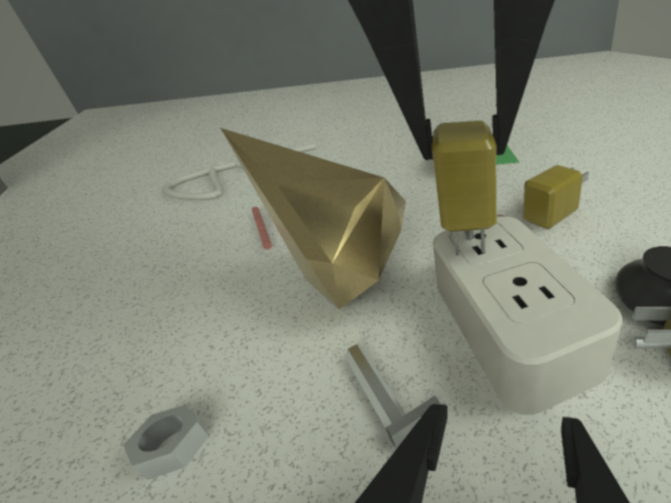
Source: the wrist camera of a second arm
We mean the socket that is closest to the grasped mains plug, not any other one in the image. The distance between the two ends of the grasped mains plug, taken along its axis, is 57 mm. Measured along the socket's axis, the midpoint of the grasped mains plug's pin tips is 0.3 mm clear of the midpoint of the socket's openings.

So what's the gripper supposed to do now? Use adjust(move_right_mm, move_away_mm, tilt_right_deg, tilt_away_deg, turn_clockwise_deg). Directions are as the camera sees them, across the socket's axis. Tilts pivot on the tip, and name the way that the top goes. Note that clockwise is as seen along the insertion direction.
adjust(7.8, 3.0, 1, 1, -20)
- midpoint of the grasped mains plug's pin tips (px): (469, 245)
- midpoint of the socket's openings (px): (485, 241)
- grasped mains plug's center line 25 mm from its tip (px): (466, 200)
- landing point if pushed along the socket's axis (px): (469, 245)
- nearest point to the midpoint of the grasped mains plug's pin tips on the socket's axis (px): (485, 241)
